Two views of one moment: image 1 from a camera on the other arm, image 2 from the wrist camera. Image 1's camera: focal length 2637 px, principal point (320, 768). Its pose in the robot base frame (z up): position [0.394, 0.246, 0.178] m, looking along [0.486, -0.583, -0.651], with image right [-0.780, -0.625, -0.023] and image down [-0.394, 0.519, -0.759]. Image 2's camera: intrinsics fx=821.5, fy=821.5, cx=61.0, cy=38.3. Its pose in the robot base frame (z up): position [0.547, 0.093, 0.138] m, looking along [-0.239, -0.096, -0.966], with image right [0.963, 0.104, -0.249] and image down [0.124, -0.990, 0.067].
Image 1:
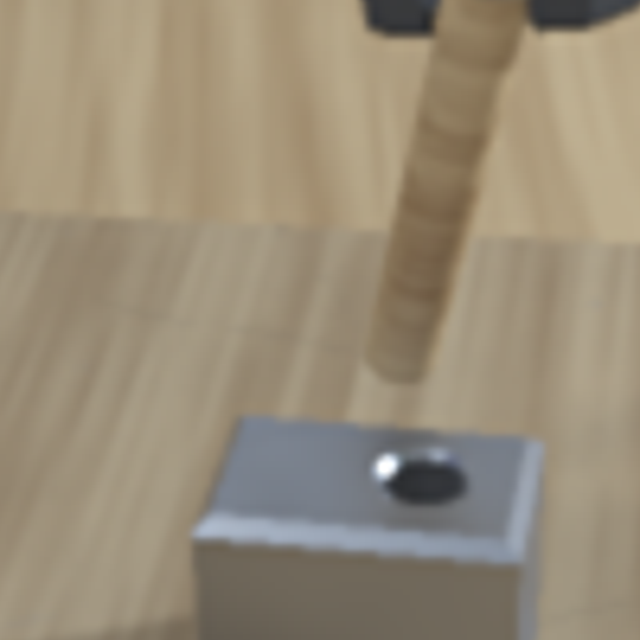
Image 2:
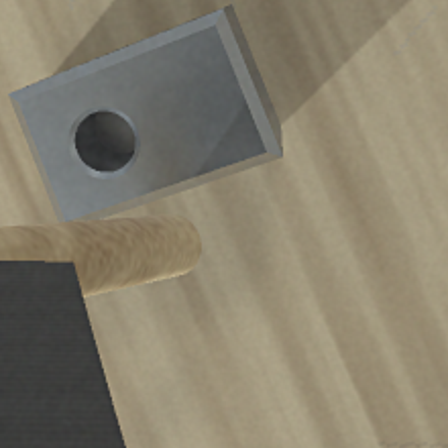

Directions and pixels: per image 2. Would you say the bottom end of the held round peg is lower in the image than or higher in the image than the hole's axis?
Lower
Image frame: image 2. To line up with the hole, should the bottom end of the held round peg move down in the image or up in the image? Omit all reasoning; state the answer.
Up
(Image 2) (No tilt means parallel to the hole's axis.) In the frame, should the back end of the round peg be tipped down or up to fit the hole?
down
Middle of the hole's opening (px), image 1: (425, 476)
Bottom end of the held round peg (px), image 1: (400, 355)
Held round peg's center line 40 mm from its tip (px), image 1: (466, 83)
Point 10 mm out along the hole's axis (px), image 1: (425, 392)
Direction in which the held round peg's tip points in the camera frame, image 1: [-0.12, 0.49, 0.86]
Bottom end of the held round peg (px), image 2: (173, 244)
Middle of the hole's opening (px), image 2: (103, 142)
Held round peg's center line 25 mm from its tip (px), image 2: (76, 259)
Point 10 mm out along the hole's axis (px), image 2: (88, 157)
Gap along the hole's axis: 5 mm
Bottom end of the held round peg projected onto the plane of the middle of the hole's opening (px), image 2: (177, 234)
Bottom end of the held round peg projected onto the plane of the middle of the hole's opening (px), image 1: (400, 392)
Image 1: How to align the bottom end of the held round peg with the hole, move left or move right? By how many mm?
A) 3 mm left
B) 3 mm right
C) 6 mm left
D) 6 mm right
B
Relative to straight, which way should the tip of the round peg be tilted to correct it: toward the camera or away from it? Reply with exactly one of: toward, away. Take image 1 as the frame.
toward
